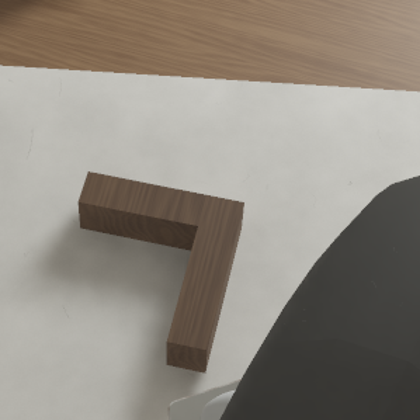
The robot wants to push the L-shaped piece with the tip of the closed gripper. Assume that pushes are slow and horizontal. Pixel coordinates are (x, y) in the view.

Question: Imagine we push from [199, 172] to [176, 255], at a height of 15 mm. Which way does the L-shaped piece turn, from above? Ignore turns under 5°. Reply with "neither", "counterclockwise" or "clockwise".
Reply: neither
